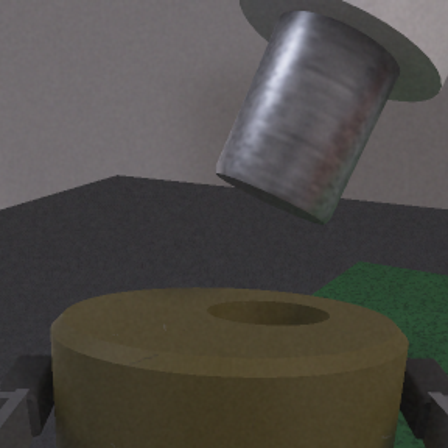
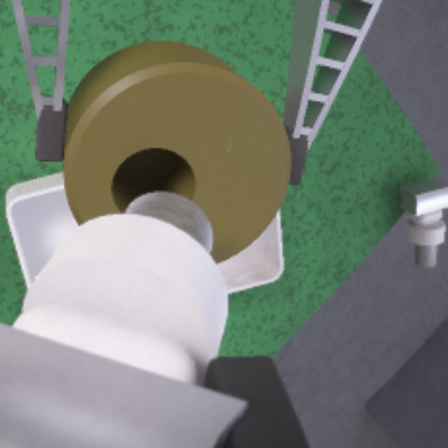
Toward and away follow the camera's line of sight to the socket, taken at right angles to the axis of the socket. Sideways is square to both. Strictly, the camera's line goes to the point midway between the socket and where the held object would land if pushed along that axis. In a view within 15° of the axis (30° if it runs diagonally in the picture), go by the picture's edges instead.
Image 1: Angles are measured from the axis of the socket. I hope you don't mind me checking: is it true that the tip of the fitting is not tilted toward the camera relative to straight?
No
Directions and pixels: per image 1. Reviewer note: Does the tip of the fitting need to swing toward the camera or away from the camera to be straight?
The tip needs to swing 6° away from the camera.
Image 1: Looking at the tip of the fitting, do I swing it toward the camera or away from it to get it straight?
Away
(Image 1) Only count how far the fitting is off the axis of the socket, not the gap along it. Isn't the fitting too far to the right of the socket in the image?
No
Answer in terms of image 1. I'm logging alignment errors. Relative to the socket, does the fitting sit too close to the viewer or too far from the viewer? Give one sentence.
It sits too far from the viewer.
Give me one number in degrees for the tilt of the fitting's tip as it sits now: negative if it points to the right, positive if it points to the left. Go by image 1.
+22°
